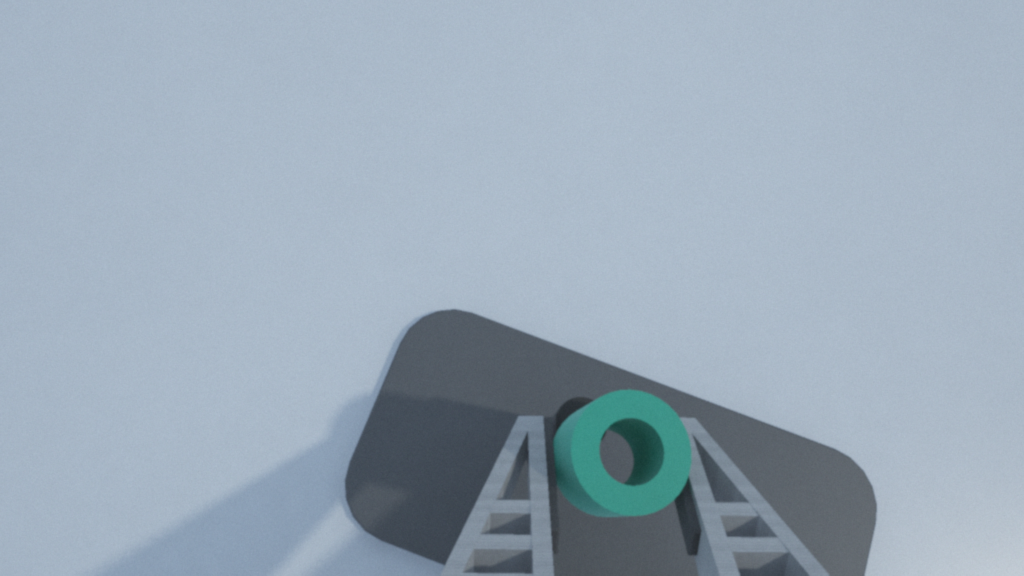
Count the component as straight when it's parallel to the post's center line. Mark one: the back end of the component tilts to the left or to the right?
right
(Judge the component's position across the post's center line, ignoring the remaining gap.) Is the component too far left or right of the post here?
right
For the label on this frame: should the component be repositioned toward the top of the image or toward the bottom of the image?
Top
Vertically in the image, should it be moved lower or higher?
Higher
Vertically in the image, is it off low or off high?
Low
